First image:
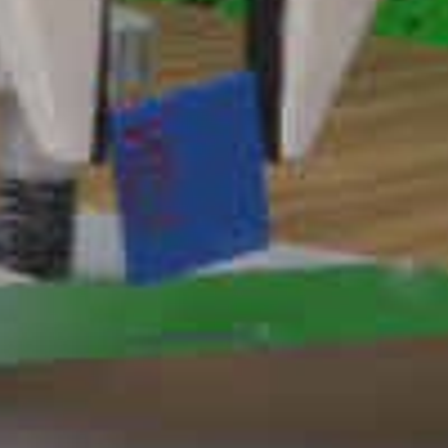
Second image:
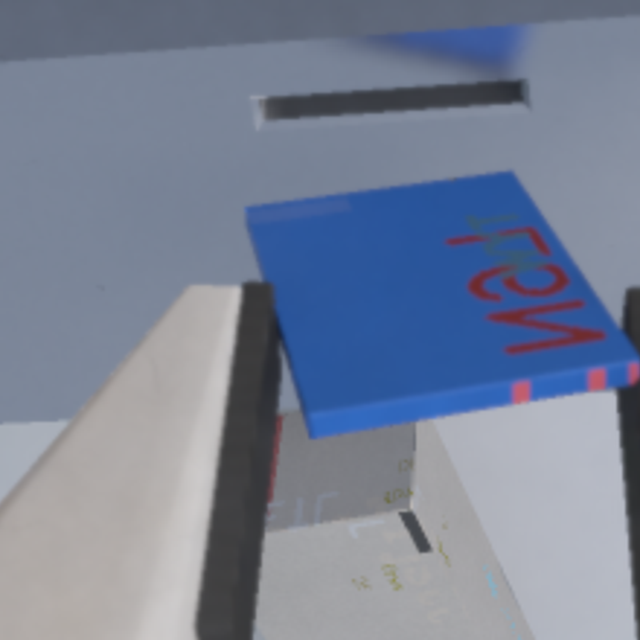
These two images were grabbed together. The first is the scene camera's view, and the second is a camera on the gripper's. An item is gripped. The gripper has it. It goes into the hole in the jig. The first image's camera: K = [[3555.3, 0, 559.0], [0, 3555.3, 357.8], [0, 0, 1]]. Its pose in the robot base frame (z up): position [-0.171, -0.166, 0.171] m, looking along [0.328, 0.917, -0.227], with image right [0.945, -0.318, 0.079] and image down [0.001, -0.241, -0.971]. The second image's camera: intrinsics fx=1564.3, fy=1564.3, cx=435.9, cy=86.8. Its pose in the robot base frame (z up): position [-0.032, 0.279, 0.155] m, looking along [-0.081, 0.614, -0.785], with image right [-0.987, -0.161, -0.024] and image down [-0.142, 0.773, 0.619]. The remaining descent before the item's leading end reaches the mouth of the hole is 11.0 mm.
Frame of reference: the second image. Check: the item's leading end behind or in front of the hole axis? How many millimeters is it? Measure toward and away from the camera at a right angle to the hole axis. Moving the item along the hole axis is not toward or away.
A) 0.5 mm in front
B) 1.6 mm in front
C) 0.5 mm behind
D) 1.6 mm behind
D
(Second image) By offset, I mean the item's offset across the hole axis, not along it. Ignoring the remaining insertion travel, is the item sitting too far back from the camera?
Yes.
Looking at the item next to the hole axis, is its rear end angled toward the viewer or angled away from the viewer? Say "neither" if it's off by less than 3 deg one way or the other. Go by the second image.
toward
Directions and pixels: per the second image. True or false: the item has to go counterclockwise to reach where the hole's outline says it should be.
True.
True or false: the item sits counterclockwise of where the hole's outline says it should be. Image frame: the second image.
False.
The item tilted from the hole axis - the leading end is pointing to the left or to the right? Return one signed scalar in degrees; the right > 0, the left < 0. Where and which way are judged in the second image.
-14
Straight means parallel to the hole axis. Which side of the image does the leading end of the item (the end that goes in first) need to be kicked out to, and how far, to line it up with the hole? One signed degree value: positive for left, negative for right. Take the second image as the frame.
-14°
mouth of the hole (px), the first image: [198, 335]
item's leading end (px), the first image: [200, 265]
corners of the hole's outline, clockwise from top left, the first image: [124, 338], [261, 329], [270, 332], [132, 342]
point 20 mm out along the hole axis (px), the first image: [205, 211]
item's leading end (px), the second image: [381, 197]
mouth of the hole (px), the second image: [390, 105]
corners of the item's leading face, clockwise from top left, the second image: [244, 205], [511, 169], [511, 190], [246, 227]
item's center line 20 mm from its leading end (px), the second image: [436, 312]
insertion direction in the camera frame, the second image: [0.02, -0.62, 0.79]
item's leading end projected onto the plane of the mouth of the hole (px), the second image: [387, 118]
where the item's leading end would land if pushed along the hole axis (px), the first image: [196, 333]
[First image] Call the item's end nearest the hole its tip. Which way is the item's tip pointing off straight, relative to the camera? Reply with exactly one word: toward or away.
away
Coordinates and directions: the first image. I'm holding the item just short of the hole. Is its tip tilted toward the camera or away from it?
Away from the camera.
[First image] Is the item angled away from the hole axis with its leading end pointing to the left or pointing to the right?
right
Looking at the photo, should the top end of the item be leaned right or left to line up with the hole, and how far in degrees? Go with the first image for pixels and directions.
Right, 8°
